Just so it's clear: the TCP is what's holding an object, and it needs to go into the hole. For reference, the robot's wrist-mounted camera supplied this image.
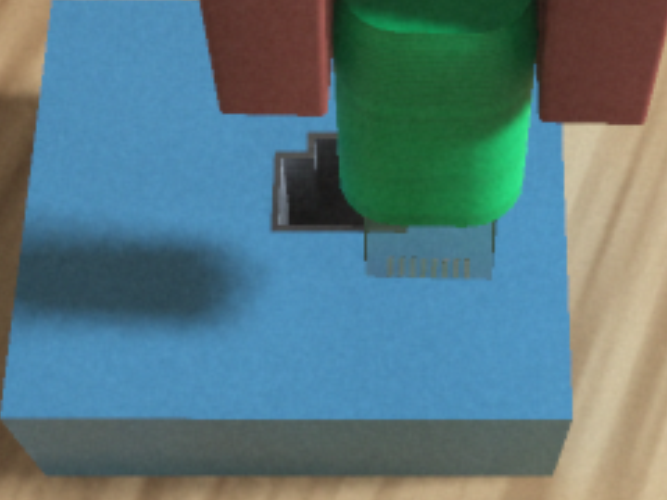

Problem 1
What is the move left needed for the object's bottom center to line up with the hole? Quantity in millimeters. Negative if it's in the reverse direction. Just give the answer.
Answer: 9

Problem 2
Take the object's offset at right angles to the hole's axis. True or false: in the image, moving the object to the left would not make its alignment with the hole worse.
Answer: True

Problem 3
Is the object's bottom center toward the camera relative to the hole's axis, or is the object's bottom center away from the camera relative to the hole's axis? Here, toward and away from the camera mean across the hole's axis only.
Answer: toward

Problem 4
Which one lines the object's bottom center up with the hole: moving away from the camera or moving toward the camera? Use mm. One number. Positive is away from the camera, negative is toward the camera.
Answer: 11

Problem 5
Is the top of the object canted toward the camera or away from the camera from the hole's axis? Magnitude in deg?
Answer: away, 10°

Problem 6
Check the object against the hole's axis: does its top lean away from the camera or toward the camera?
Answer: away

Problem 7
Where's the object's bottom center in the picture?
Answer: (429, 247)

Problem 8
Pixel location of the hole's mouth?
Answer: (340, 191)

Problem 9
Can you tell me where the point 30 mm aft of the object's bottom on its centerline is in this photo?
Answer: (434, 61)

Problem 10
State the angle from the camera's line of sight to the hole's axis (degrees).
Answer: 22°

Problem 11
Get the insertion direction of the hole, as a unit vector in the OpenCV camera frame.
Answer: [-0.04, 0.48, 0.87]

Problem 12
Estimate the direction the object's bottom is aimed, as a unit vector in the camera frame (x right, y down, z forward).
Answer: [-0.03, 0.62, 0.78]

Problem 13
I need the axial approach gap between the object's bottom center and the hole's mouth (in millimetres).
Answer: 12 mm

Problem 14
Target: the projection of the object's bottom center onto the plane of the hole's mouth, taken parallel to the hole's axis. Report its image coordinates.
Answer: (427, 289)
